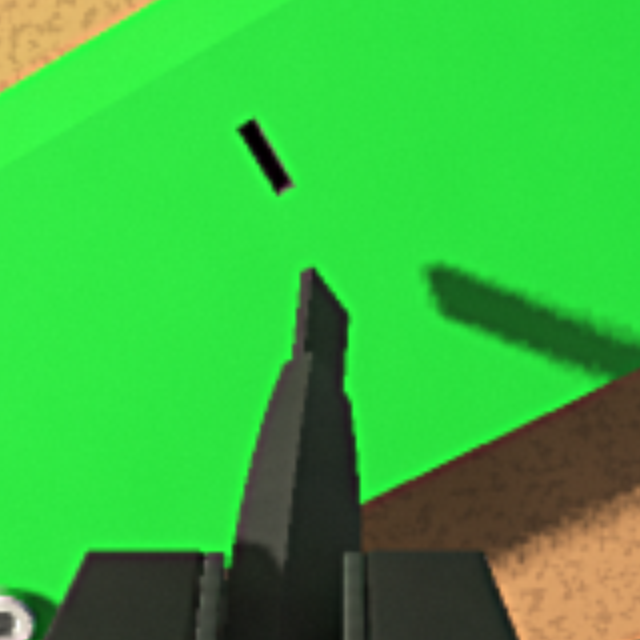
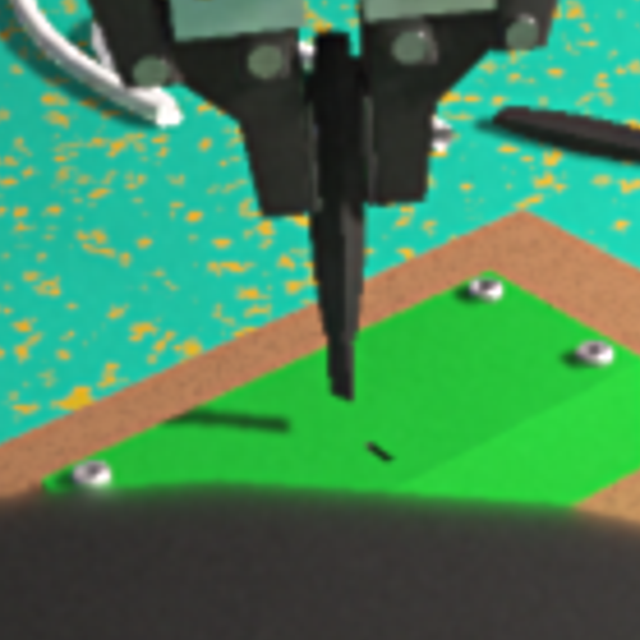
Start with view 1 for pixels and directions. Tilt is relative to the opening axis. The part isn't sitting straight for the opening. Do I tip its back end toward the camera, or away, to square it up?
Toward
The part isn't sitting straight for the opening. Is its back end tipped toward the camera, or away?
Away
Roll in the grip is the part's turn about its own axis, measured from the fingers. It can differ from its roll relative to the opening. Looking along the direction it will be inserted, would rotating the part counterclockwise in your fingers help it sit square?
No
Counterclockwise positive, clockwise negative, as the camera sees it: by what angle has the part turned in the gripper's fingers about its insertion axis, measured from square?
31°
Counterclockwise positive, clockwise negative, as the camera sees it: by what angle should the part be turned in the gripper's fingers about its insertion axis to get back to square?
-31°
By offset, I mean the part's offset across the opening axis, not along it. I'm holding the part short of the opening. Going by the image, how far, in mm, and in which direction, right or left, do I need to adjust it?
4 mm, left
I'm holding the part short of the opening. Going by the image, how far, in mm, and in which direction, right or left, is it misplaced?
4 mm, right
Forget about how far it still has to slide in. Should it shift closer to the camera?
Yes
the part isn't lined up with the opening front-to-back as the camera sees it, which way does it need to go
forward, toward the camera
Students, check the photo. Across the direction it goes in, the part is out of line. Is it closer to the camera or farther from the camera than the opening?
Farther
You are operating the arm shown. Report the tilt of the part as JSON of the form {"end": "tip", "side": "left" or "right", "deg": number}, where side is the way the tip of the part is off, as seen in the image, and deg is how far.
{"end": "tip", "side": "right", "deg": 6}
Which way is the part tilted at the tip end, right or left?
Right
